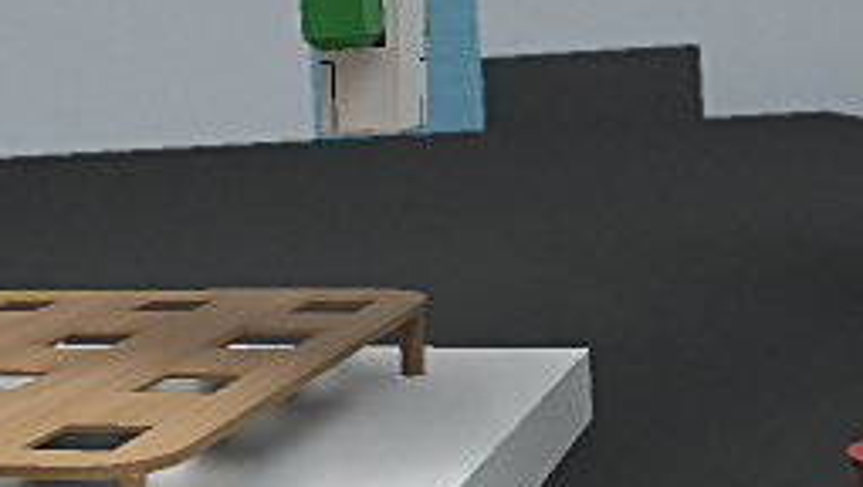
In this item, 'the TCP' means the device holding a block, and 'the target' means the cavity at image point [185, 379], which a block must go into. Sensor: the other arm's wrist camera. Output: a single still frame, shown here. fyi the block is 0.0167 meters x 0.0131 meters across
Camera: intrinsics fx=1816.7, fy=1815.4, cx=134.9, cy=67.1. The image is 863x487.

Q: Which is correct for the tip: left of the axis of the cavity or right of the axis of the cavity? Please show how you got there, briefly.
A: Tip at (375, 130), cavity at (185, 379)
Gap along the axis ≈ 39.1 mm
Pushed straight in, it lands at (389, 365)
Its miss has a component of 204.4 px right
Scale that way ≈ 6.05 px/mm
Offset = 204.4 / 6.05 = 33.8 mm
Answer: Right
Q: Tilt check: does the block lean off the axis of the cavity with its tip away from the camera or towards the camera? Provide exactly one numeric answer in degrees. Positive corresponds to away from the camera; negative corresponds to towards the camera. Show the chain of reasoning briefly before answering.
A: If it were straight, the block would be seen about 87° from end-on
It's seen about 86° from end-on
Its upper end leans 87 - 86 = 1° towards the camera, so its tip points away from the camera
Answer: +1
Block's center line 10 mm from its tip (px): (374, 70)
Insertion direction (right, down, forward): [0.06, 1.00, 0.01]
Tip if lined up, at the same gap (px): (170, 143)
